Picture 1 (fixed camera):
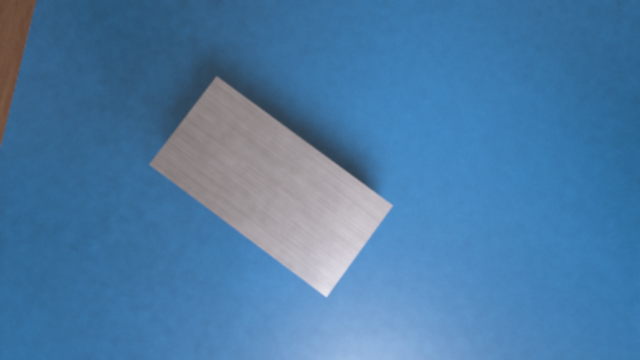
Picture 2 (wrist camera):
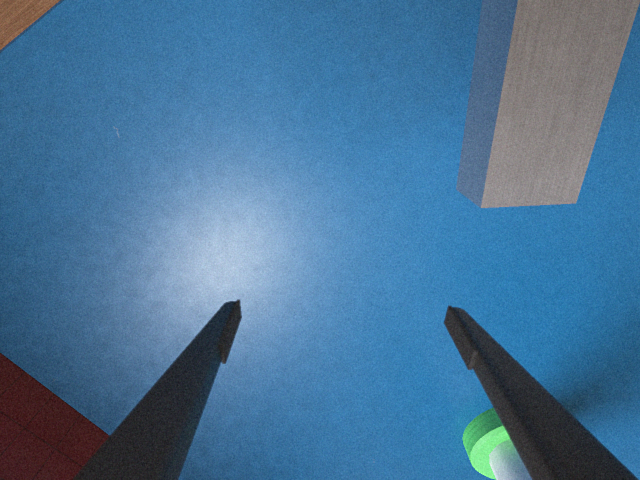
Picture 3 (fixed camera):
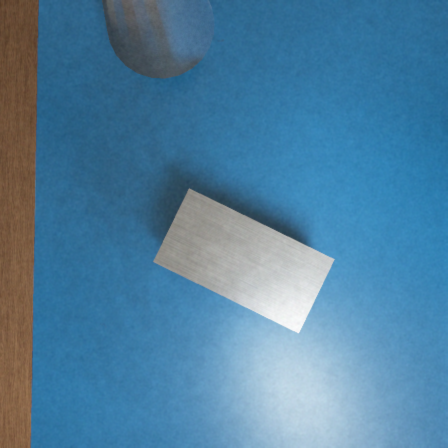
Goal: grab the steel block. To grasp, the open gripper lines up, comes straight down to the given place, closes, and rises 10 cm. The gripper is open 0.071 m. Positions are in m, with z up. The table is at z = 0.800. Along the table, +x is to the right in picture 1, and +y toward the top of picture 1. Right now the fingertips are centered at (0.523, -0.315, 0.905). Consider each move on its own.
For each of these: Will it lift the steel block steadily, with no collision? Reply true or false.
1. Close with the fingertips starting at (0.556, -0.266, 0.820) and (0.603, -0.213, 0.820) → false
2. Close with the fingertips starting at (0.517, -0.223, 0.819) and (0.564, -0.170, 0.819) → true
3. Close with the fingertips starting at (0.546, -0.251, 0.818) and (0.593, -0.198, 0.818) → false
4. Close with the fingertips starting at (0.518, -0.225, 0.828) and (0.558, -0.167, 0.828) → true
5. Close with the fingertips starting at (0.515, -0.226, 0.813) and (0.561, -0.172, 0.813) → true
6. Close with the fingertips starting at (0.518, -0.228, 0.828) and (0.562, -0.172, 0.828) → true
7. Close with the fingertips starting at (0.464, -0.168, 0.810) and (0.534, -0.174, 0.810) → false
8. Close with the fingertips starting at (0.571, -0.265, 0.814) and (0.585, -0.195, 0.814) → false
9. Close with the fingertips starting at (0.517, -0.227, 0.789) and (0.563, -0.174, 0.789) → false
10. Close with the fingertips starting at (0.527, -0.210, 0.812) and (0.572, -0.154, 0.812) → false
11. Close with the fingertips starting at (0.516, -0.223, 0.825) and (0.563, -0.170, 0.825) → true
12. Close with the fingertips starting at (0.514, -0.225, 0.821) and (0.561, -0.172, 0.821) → true
